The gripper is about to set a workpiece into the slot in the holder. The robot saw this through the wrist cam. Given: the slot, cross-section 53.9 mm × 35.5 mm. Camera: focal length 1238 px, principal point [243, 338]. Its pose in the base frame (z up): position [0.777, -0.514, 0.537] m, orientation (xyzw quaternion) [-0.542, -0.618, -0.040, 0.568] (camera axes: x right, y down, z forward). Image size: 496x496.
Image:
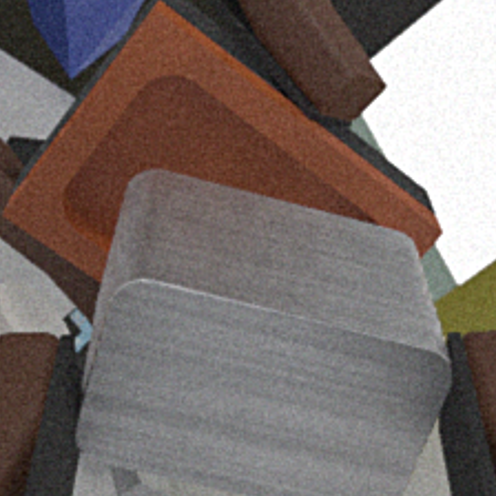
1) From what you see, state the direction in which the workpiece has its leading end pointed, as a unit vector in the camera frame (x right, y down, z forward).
[-0.02, -0.51, 0.86]
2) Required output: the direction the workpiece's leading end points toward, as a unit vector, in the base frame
[-0.94, 0.35, -0.03]
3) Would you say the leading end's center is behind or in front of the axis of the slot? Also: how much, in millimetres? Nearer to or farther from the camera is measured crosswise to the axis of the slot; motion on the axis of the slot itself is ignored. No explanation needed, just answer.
Behind, 3.5 mm
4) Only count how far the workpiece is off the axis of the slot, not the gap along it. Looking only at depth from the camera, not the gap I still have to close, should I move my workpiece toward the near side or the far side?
Toward the near side.
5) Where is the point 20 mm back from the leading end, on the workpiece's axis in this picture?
[258, 342]
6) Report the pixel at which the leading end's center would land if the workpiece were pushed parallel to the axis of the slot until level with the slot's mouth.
[253, 241]
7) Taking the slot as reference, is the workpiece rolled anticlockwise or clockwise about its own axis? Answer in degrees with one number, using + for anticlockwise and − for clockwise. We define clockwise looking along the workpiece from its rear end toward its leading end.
22.2
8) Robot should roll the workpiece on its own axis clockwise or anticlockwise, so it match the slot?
clockwise
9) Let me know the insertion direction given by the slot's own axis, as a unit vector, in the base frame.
[-0.92, 0.39, -0.05]
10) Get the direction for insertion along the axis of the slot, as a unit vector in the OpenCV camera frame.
[-0.01, -0.47, 0.88]
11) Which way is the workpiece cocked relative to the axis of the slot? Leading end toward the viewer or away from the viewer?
Toward
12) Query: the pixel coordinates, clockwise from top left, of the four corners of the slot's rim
[164, 58], [399, 238], [277, 370], [47, 210]
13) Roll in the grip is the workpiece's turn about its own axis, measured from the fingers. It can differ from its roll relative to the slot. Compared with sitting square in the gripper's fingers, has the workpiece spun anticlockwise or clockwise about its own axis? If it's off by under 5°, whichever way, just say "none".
Clockwise
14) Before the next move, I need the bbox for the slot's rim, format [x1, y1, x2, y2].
[47, 58, 399, 370]
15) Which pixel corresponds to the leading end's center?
[255, 282]
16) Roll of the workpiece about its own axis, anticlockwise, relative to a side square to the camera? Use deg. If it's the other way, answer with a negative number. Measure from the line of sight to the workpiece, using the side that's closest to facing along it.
-19.2
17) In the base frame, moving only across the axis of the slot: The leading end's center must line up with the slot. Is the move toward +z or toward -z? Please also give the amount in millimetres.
-z, 1.7 mm
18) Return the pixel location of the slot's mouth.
[224, 224]
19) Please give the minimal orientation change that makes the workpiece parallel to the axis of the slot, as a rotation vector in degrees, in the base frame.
[0, -1, -2]
